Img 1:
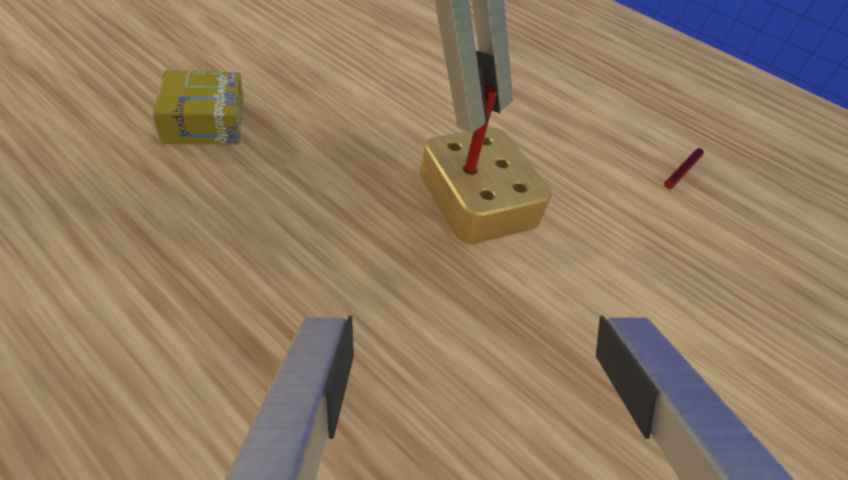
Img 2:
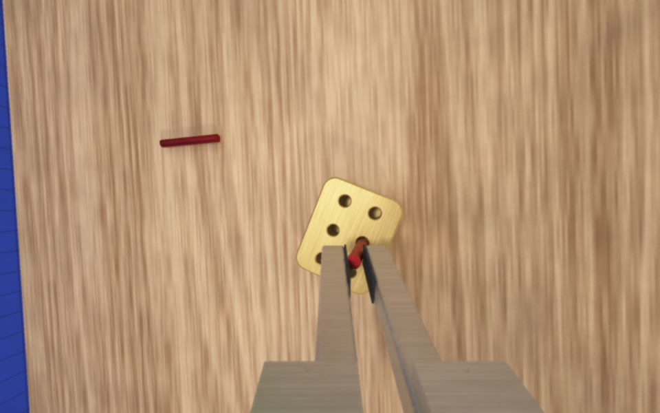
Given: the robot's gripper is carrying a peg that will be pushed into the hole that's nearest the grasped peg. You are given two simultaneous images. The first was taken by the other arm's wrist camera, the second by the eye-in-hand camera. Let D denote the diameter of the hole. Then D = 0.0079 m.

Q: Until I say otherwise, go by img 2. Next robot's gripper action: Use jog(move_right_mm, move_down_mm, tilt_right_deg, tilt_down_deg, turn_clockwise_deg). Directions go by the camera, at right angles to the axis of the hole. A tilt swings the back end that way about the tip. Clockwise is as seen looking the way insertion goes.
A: jog(0.0, -0.3, 0, 0, 0)
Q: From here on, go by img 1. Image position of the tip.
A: (470, 168)
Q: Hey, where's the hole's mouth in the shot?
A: (470, 169)
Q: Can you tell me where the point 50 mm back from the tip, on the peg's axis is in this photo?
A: (489, 93)
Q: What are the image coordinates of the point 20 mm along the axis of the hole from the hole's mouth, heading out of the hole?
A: (477, 141)
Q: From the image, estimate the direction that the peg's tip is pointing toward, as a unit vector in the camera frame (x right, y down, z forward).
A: [-0.13, 0.66, 0.74]
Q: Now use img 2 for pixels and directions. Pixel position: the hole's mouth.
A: (362, 243)
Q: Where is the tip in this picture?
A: (362, 243)
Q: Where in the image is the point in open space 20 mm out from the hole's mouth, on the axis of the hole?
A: (359, 248)
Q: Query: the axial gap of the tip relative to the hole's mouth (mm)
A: 0.2 mm
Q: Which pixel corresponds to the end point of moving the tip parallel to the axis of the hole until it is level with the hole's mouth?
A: (362, 243)
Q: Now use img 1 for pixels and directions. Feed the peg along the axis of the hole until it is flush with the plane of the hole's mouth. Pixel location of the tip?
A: (470, 168)
